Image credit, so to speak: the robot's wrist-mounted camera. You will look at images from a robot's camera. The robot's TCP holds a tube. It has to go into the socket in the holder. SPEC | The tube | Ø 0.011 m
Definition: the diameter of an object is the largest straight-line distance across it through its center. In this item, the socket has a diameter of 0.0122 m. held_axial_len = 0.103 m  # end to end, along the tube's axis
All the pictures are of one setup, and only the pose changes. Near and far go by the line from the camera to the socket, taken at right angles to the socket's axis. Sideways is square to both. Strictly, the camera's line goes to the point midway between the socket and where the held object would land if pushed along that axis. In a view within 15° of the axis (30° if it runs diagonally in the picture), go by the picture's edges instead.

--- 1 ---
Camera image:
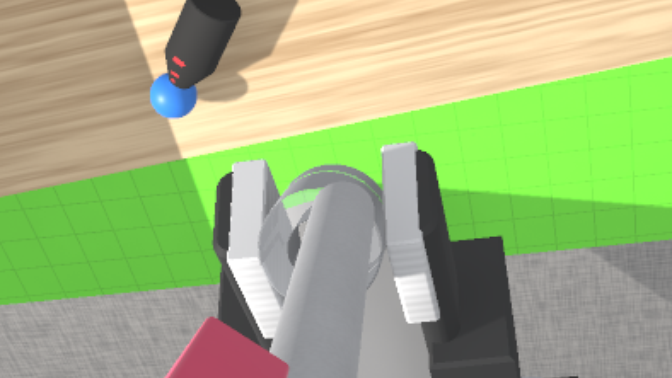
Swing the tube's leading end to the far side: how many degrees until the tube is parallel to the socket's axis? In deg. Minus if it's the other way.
0
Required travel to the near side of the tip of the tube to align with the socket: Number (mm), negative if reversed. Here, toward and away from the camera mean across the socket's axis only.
-11.6
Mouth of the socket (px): (319, 250)

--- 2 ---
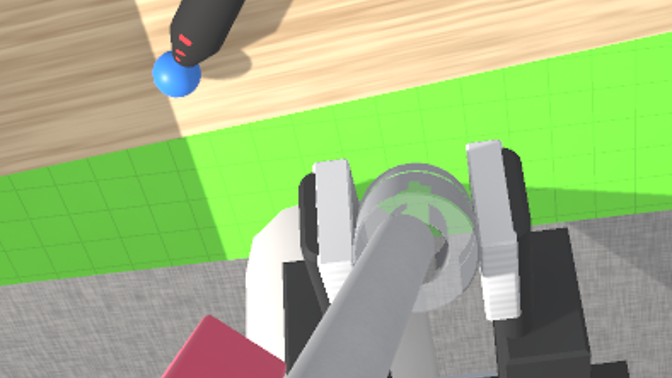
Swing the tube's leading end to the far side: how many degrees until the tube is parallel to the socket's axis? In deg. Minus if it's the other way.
-3
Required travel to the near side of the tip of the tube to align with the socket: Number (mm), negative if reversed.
-4.4
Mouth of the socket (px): (416, 253)

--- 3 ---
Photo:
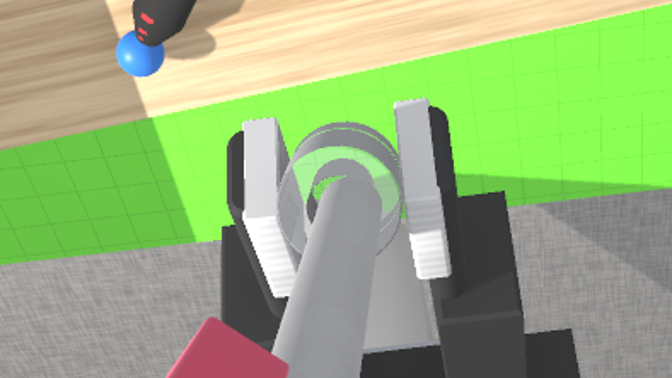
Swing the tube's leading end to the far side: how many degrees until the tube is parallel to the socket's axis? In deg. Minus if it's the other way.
1
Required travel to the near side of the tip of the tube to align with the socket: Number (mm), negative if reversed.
-4.1
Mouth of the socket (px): (339, 208)

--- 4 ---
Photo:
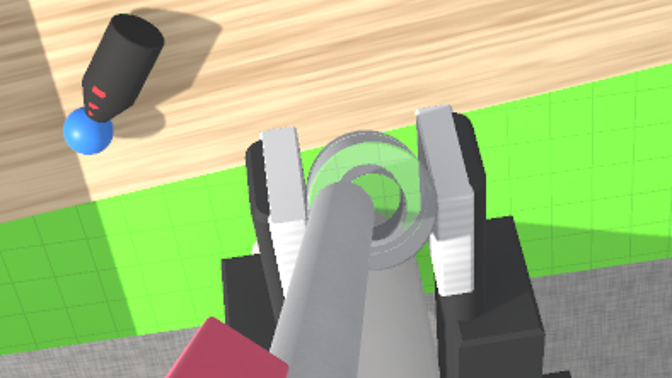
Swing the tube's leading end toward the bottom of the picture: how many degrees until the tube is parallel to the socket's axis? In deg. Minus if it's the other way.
7
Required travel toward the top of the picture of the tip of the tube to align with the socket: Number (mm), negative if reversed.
0.1
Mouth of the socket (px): (373, 207)

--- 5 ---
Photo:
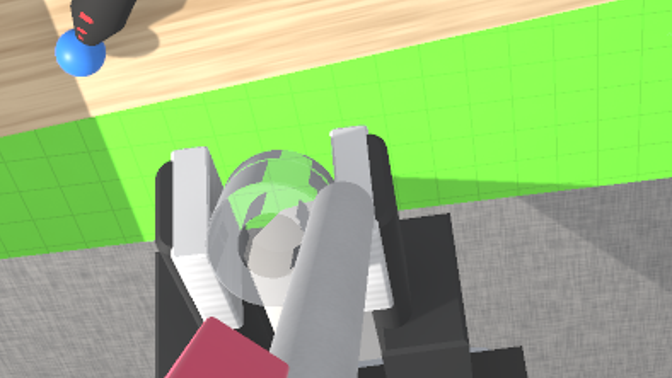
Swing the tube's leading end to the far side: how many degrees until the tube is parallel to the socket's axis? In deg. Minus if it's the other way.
-1
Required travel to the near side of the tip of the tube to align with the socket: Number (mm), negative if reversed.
-8.4
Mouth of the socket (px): (272, 245)

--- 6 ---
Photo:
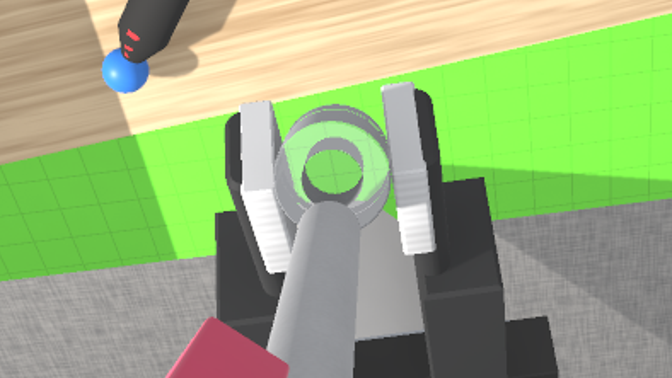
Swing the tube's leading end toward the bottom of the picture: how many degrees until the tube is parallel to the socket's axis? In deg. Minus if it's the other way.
0
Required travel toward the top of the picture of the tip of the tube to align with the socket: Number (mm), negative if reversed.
3.2
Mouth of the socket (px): (332, 179)

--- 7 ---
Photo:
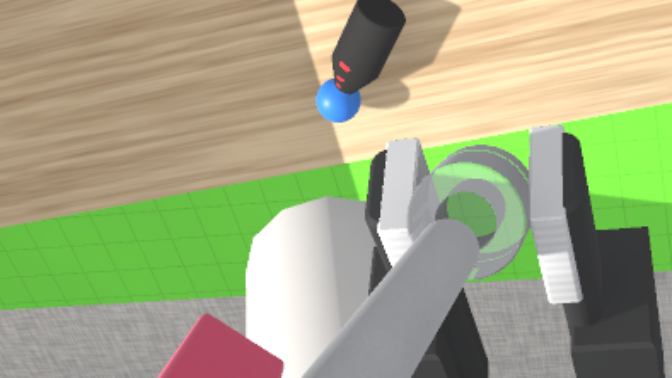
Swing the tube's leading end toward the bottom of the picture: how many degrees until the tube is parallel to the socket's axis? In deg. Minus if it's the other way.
0
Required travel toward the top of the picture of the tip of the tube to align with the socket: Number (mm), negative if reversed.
-0.2
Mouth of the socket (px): (465, 222)

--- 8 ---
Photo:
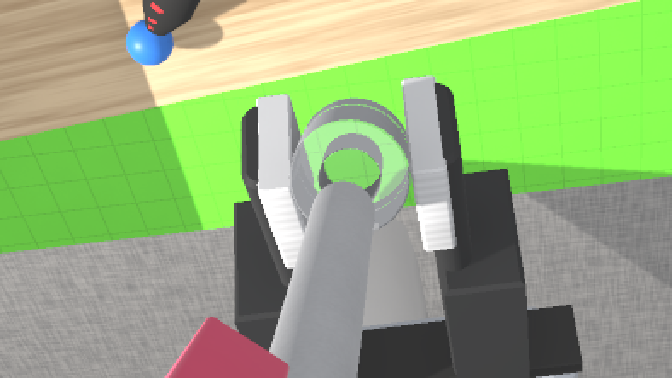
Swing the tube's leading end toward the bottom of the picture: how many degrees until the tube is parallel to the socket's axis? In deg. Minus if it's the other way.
0
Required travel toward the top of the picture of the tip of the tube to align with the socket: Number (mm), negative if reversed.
0.0
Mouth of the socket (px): (349, 179)
